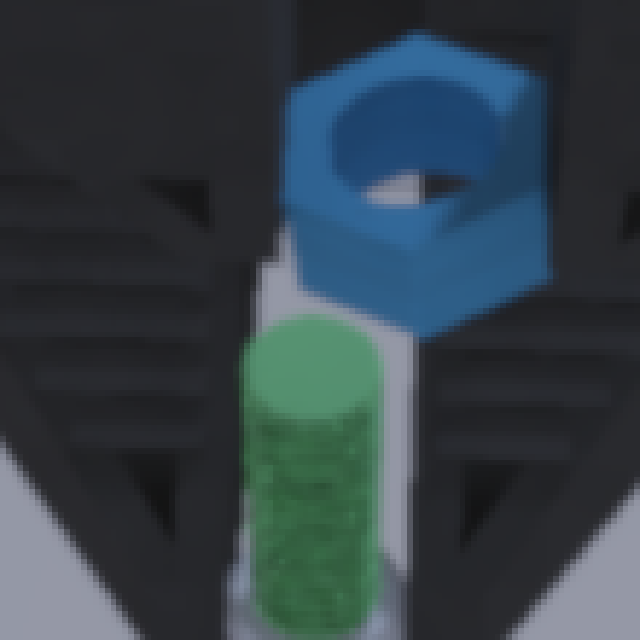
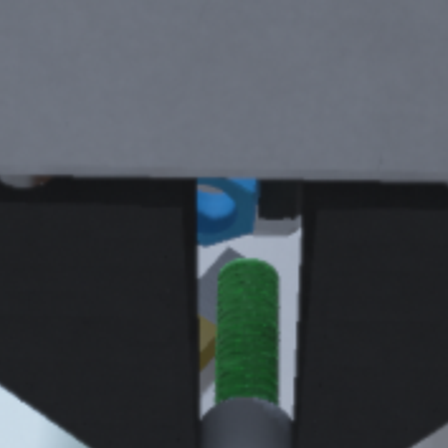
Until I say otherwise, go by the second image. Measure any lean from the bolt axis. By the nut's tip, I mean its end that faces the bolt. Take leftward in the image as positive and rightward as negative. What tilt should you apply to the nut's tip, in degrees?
-6°
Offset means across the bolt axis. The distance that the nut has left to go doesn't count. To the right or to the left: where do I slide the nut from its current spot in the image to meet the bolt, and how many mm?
To the right, 5.9 mm
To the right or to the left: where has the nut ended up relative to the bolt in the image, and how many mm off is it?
To the left, 5.9 mm
